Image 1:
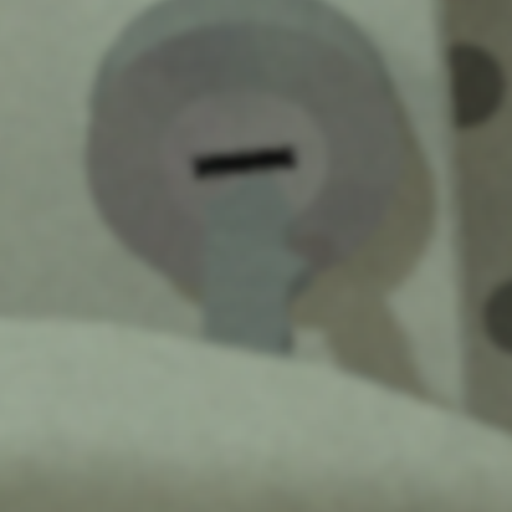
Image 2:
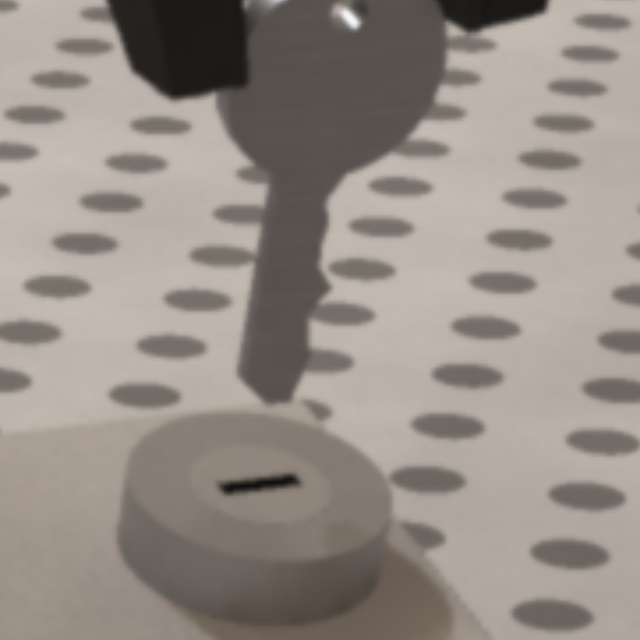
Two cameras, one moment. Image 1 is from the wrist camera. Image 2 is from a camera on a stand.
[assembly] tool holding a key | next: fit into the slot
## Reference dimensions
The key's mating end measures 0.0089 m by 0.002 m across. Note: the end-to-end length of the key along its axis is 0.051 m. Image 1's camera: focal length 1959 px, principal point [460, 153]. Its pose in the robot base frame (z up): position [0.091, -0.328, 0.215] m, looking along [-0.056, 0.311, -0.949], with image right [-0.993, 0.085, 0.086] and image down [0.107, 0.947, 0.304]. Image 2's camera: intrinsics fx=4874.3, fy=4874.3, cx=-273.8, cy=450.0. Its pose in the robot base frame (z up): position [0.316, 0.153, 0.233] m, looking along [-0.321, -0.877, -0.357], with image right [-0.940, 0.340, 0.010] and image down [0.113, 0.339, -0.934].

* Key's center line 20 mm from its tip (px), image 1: [262, 326]
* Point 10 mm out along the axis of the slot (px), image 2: [273, 404]
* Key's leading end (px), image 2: [274, 398]
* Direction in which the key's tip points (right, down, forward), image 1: [-0.10, -0.51, 0.85]
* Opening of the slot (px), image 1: [244, 162]
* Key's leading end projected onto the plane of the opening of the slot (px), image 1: [257, 135]
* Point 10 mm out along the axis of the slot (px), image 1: [245, 222]
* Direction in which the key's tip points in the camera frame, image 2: [-0.09, 0.83, 0.54]
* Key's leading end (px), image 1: [258, 188]
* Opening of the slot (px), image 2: [259, 484]
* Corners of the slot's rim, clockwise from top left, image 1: [191, 156], [294, 145], [296, 167], [195, 178]
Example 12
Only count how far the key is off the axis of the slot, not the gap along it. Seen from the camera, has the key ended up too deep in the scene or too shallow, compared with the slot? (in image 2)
Too deep
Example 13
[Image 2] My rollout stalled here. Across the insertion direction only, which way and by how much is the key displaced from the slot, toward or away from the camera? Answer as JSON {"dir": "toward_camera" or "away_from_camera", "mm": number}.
{"dir": "away_from_camera", "mm": 3.0}
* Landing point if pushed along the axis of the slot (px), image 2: [262, 469]
